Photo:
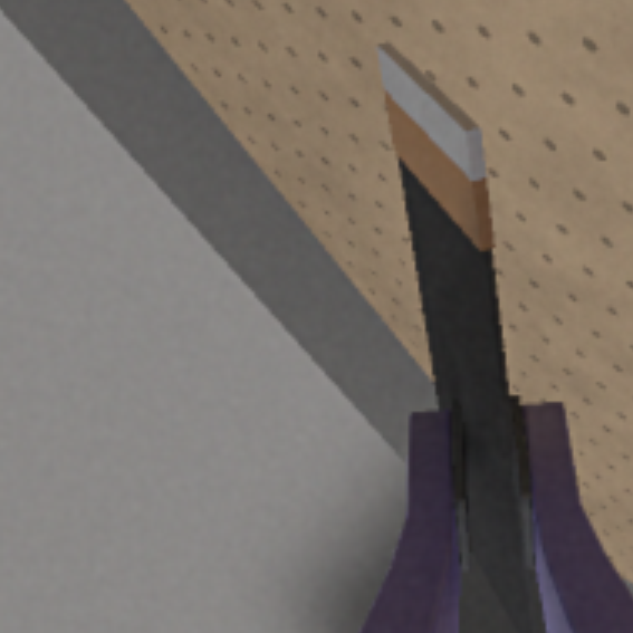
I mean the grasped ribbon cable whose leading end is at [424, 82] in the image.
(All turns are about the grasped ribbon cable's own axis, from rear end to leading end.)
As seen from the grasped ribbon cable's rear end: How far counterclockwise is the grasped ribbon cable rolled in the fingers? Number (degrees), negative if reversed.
-19
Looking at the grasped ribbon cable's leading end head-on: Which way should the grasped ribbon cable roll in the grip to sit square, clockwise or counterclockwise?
Clockwise
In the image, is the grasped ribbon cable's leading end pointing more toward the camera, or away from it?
Toward
